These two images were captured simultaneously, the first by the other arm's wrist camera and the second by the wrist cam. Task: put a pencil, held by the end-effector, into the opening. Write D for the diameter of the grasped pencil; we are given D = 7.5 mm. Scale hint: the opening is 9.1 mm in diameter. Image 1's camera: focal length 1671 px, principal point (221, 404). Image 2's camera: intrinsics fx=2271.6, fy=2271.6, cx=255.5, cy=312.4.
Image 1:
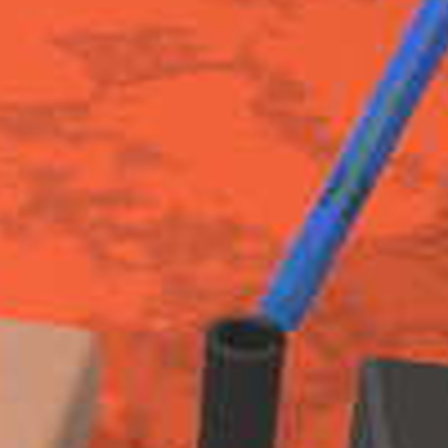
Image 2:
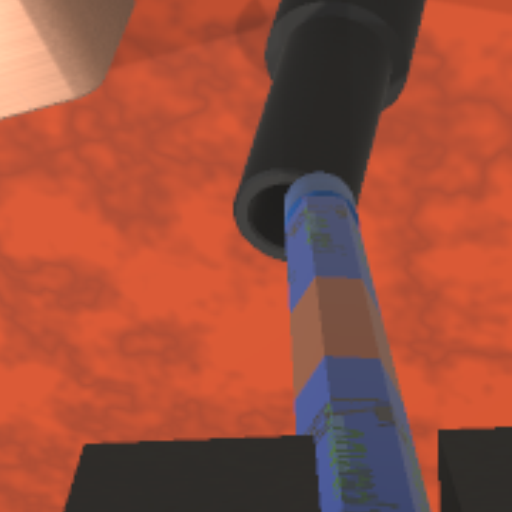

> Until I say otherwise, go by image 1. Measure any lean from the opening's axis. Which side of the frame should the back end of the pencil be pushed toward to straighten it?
Left

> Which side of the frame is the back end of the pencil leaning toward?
Right

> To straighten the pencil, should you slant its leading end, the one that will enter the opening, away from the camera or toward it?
away

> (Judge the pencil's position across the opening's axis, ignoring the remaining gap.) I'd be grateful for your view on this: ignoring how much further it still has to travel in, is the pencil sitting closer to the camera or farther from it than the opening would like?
farther

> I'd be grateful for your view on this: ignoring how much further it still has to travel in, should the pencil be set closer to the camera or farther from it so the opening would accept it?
closer

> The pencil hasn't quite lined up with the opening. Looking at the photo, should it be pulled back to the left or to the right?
It should be pulled back to the left.

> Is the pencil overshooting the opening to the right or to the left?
right
